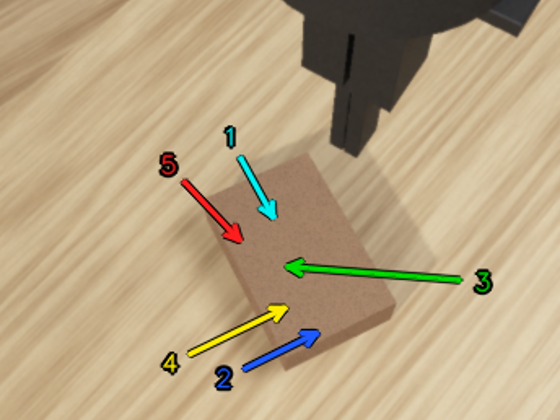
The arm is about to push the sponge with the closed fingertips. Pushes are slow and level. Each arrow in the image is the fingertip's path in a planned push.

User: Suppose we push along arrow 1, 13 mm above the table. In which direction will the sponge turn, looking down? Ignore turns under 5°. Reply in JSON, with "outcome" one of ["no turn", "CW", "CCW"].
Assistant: {"outcome": "no turn"}

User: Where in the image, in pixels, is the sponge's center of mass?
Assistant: [296, 259]

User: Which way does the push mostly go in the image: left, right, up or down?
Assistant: down

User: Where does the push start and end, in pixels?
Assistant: From [240, 158] to [273, 216]
